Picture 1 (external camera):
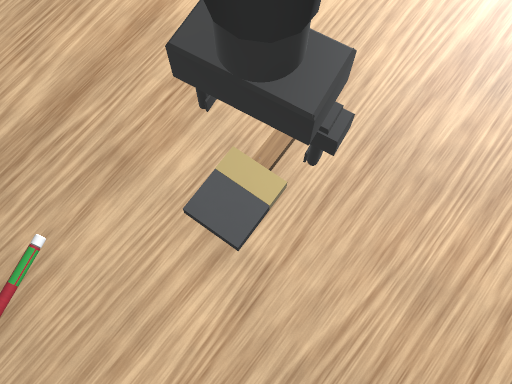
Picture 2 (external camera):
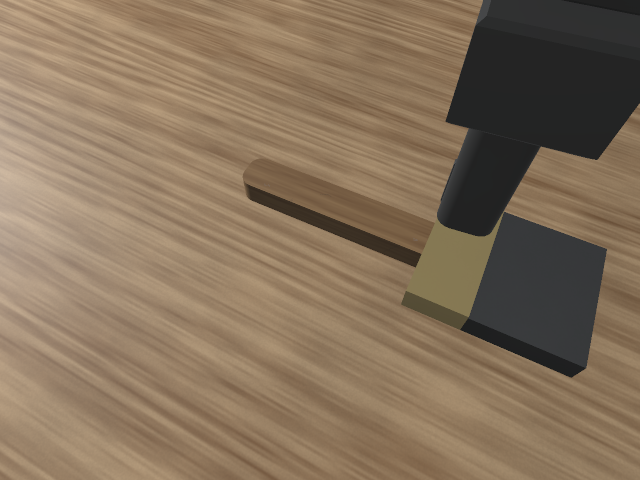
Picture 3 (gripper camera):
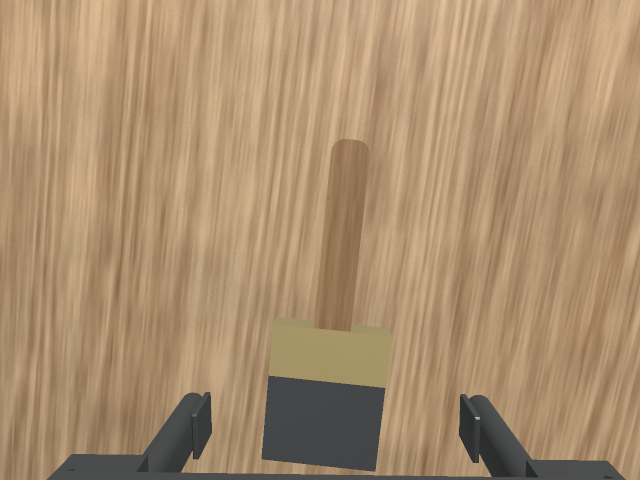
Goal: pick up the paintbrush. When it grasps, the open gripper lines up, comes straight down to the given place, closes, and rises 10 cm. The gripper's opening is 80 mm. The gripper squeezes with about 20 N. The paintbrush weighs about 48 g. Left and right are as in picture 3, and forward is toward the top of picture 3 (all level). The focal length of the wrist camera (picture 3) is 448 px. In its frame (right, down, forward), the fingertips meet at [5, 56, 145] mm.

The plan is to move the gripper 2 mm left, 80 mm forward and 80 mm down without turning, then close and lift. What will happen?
It's held firmly, and lifts cleanly.

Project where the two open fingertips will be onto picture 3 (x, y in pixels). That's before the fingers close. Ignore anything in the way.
[248, 171] and [415, 170]
